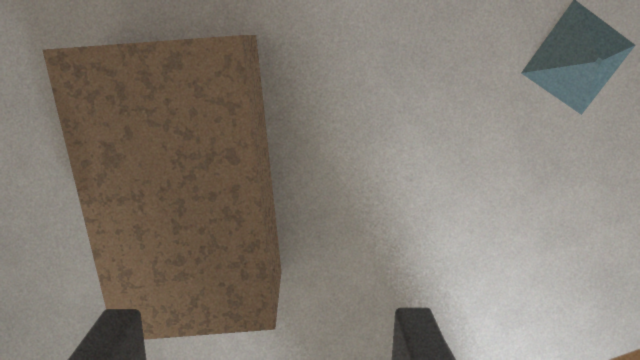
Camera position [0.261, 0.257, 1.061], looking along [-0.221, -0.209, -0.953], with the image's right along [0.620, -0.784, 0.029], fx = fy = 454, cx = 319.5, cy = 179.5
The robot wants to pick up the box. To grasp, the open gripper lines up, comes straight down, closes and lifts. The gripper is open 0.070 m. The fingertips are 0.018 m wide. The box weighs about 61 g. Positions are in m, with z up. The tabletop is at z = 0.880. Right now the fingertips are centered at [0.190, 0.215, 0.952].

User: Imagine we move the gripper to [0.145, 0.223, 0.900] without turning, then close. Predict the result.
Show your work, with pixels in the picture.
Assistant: Open fingertips: [110, 323] and [283, 322]
Their height above the table: 0.020 m
Way in: clear.
The fingers overlap it by 0.022 m from their tips.
They meet a corner or a slope.
That's too steep for friction to hold.
Answer: It slips out as the fingers close.
